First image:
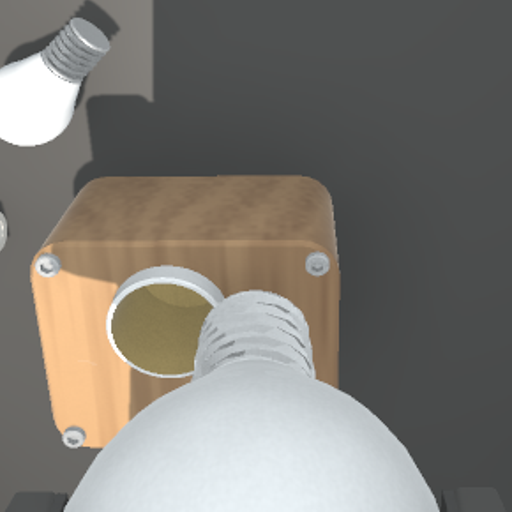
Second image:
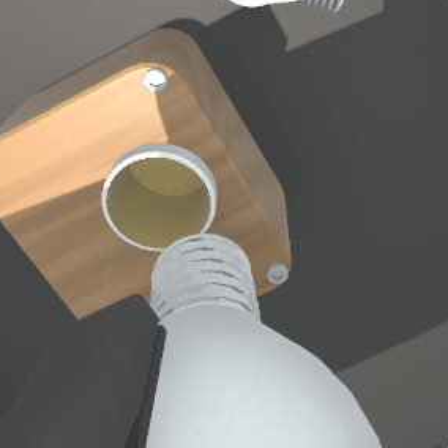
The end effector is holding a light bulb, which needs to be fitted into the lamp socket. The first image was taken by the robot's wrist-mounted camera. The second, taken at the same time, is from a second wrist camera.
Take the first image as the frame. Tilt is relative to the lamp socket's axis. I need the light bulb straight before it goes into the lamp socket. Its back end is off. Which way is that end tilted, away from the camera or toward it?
Toward the camera.
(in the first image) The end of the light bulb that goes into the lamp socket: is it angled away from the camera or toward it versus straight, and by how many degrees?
Away from the camera, 6°
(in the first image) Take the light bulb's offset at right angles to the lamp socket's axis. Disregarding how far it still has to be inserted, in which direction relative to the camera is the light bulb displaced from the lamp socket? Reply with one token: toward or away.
toward
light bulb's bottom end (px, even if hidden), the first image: (254, 337)
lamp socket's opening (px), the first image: (166, 330)
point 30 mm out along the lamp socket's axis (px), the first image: (136, 435)
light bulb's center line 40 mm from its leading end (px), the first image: (253, 478)
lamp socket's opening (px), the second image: (158, 204)
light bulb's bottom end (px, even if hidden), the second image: (201, 273)
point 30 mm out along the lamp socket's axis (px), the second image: (135, 284)
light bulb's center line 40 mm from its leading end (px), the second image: (209, 411)
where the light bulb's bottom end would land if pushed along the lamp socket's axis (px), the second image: (203, 264)
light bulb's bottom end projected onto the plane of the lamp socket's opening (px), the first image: (255, 327)
